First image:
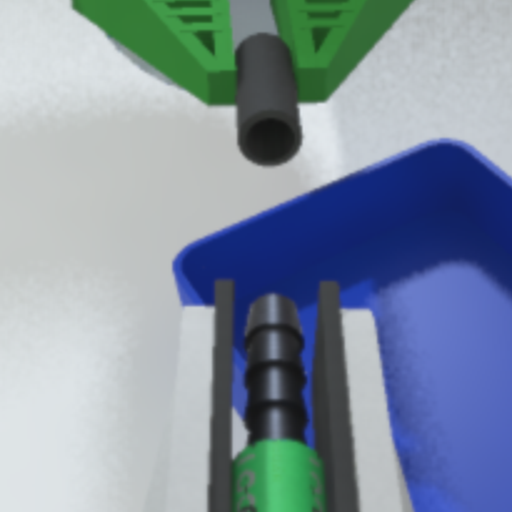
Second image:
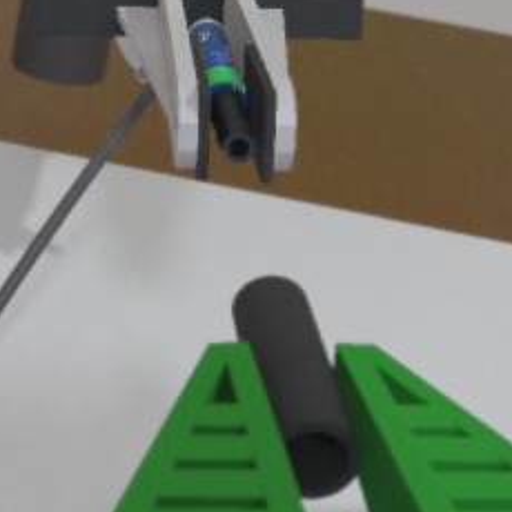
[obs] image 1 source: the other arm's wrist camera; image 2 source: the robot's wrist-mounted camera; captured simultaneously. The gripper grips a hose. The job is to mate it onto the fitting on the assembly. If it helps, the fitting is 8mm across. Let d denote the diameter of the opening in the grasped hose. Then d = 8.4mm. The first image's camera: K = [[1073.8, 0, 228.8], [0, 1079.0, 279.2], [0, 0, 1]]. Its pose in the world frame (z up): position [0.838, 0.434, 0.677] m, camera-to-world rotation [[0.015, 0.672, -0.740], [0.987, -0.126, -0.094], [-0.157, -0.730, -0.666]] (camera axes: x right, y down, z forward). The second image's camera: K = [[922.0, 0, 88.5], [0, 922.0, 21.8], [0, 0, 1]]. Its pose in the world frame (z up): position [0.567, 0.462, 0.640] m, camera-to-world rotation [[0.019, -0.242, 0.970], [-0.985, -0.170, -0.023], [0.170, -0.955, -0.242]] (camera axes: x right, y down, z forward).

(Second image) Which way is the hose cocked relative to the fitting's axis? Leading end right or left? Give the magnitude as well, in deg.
left, 1°
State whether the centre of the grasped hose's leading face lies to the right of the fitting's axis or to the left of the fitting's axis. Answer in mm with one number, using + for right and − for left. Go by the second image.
-2.1
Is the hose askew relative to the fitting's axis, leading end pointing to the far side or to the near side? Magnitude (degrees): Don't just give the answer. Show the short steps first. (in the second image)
Leading end at (269, 307)
20 mm back along its center line: (297, 404)
If it were straight, that would be at (292, 394)
The difference has a component of 11.1 px to the far side
At about 7.06 px/mm, that's 11.1 / 7.06 = 1.6 mm
Its rear end leans asin(1.6 / 20) = 5° that way, so its leading end points to the near side
=> near side, 5°
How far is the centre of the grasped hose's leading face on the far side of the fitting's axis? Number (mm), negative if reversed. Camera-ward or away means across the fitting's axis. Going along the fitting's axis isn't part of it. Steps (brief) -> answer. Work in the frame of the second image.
The second image: leading end at (269, 307), fitting at (238, 147)
The first image: leading end at (270, 139), fitting at (273, 311)
Let g be the gap along the axis, d the offset away from the second image's camera, and s the offset to the right in the second image
s ≈ -2.1 mm
In the second image it looks 23.2 mm out along the axis: 0.38 g + 0.92 d + 0.01 s = 23.2
In the first image it looks 29.0 mm out along the axis: 0.7 g - 0.68 d + 0.25 s = 29.0
Solving: g = 47.6 mm, d = 5.6 mm
=> 5.6
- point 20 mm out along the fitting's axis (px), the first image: (271, 216)
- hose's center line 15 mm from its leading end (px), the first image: (266, 96)
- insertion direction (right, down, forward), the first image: [-0.01, 0.67, -0.74]
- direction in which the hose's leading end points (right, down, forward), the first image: [0.02, 0.62, -0.78]
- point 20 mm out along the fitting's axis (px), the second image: (251, 190)
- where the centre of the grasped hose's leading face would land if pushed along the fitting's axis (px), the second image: (235, 176)
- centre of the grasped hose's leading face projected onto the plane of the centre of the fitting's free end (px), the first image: (275, 342)
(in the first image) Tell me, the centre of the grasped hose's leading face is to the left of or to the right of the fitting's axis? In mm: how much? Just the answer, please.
right, 0.1 mm
